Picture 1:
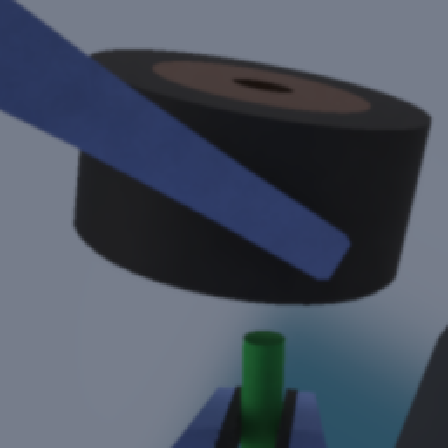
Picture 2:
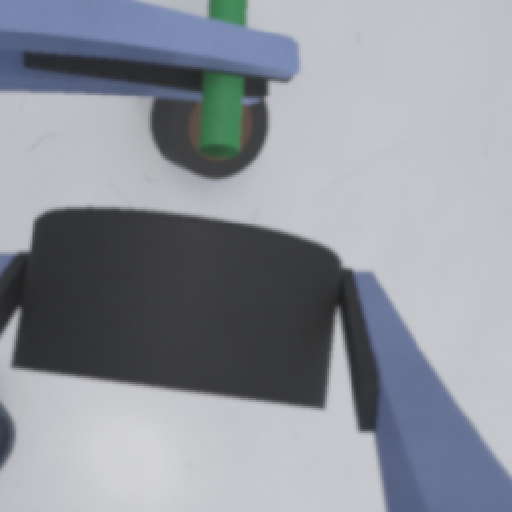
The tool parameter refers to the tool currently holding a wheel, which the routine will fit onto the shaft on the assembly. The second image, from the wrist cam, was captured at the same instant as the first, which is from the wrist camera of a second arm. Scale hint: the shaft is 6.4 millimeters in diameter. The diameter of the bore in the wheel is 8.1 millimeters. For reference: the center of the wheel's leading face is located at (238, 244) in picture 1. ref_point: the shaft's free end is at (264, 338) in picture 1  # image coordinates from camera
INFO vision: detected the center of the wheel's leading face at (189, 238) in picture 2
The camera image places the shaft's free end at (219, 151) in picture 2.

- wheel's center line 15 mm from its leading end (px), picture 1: (254, 137)
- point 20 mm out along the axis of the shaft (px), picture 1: (268, 207)
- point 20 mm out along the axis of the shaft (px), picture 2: (211, 276)
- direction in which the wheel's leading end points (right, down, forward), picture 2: [0.13, -0.98, 0.17]
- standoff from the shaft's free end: 15.8 mm
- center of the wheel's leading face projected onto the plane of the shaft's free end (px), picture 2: (196, 137)
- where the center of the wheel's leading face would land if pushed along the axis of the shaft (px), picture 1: (236, 350)
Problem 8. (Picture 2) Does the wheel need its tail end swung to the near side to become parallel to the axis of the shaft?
yes
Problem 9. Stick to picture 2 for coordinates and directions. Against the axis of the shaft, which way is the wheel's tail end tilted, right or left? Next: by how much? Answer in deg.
left, 4.1 deg
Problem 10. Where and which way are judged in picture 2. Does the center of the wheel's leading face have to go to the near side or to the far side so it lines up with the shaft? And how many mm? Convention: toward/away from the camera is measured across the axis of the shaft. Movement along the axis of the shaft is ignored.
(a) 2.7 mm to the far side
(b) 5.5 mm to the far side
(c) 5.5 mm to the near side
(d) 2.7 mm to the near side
b
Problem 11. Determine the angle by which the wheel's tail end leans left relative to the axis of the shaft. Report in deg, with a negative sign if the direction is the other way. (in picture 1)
-7.5
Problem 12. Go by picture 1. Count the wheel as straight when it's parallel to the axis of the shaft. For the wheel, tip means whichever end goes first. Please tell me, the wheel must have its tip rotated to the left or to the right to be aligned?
To the right.
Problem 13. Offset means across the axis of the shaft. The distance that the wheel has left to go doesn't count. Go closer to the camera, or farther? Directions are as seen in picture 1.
Farther.
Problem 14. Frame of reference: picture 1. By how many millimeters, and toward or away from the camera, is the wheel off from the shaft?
5.2 mm toward the camera.
